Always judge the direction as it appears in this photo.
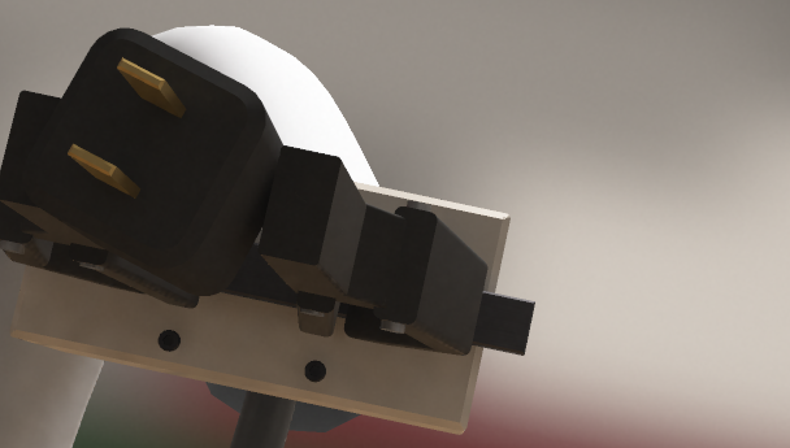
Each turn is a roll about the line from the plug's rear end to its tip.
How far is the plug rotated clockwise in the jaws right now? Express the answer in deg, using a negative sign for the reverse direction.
16
